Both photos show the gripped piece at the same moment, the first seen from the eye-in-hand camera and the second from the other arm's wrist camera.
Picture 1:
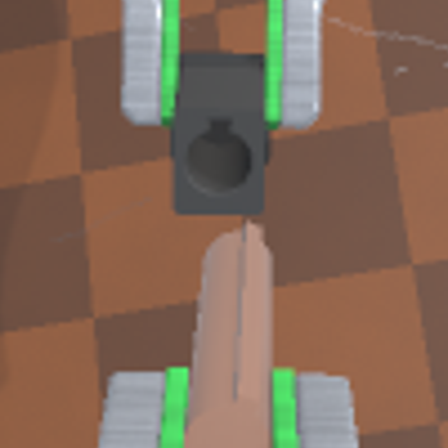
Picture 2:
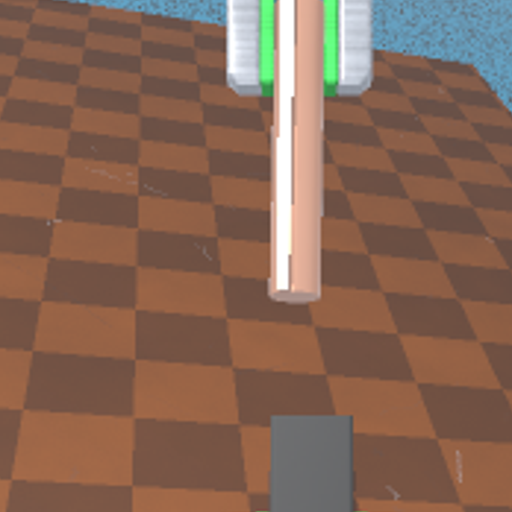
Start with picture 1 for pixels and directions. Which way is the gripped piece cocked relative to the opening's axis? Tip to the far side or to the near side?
far side

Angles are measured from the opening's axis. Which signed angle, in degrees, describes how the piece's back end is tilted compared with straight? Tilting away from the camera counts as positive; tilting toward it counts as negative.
-2°

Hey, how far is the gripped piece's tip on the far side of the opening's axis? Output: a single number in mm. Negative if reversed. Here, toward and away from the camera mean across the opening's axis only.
6.3

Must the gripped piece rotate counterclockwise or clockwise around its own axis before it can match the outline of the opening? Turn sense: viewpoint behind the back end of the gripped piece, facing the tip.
counterclockwise

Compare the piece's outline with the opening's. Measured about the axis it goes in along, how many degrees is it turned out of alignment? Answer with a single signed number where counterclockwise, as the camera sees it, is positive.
-21 degrees

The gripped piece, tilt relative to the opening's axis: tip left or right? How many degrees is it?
right, 1°

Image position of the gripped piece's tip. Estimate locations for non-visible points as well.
(237, 263)

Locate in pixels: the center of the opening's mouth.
(218, 162)

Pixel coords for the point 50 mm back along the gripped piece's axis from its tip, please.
(228, 424)

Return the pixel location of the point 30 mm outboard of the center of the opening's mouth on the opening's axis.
(215, 235)

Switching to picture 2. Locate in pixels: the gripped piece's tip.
(294, 297)

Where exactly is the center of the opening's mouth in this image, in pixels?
(311, 422)

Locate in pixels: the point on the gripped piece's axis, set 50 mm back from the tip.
(299, 33)

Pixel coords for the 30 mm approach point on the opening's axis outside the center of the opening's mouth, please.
(311, 256)

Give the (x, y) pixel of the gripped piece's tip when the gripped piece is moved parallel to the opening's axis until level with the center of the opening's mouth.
(294, 426)

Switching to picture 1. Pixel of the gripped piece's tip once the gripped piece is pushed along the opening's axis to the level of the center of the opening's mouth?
(238, 202)
